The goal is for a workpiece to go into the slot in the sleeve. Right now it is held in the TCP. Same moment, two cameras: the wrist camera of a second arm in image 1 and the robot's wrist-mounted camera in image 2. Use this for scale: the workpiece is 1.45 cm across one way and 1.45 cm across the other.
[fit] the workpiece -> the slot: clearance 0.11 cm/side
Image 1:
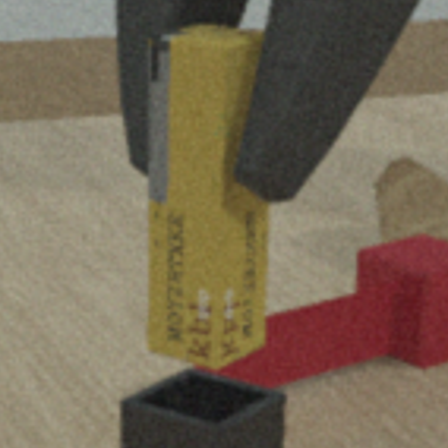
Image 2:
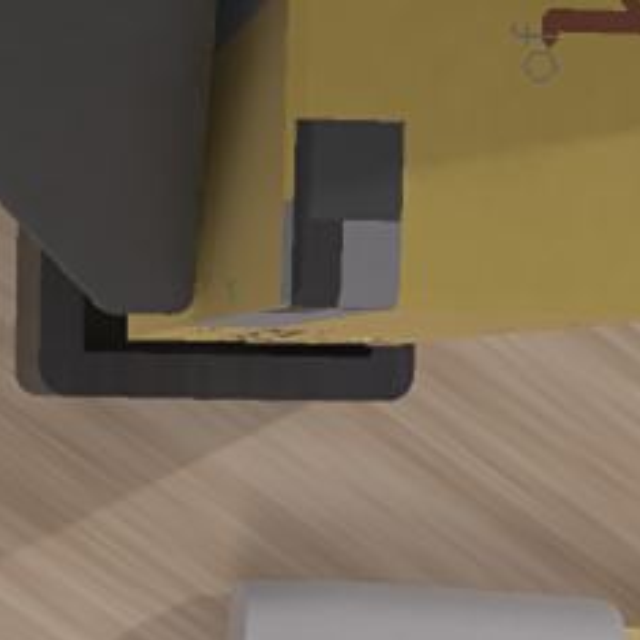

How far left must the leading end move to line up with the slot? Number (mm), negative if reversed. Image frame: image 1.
0
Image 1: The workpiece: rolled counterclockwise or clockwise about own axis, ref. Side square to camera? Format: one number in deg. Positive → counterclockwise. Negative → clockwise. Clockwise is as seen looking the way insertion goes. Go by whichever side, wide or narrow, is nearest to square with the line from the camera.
-34
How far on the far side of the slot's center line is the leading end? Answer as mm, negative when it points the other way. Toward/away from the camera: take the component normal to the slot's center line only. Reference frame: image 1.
-1
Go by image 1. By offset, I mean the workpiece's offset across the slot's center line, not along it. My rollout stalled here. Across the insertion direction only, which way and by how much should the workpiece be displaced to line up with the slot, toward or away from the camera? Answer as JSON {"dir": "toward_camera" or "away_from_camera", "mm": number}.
{"dir": "away_from_camera", "mm": 1}
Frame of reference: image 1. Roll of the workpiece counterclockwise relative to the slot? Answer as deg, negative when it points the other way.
0
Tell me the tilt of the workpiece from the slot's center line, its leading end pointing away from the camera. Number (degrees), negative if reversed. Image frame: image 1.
0
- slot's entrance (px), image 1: [204, 397]
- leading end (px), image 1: [205, 350]
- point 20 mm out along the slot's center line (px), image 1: [206, 288]
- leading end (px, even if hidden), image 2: [263, 205]
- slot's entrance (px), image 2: [231, 207]
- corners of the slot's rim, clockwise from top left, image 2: [88, 53], [381, 62], [372, 358], [82, 351]
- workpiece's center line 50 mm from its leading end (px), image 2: [480, 102]
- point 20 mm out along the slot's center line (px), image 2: [286, 177]
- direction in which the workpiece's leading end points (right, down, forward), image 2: [-0.09, -0.10, 0.99]
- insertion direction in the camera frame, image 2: [-0.09, -0.10, 0.99]
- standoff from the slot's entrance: 9 mm
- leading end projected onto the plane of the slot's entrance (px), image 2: [240, 217]
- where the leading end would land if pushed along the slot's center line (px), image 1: [204, 399]
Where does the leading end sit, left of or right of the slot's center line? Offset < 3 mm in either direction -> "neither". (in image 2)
neither
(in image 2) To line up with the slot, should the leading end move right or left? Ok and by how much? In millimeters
left, 1 mm
